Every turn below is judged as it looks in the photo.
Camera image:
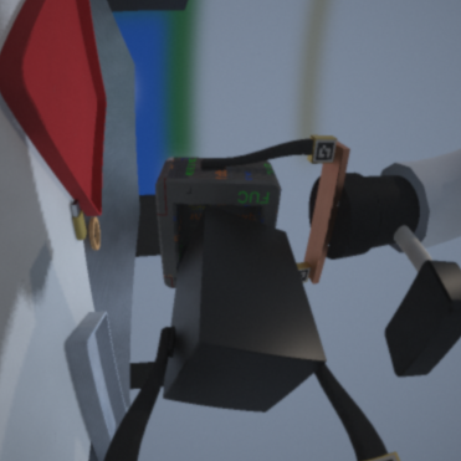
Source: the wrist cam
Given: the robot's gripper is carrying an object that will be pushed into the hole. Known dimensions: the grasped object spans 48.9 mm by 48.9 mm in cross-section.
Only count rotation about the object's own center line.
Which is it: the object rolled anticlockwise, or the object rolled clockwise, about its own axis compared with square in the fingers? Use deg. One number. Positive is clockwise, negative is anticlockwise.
20
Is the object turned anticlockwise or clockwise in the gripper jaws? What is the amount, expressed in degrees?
20° clockwise
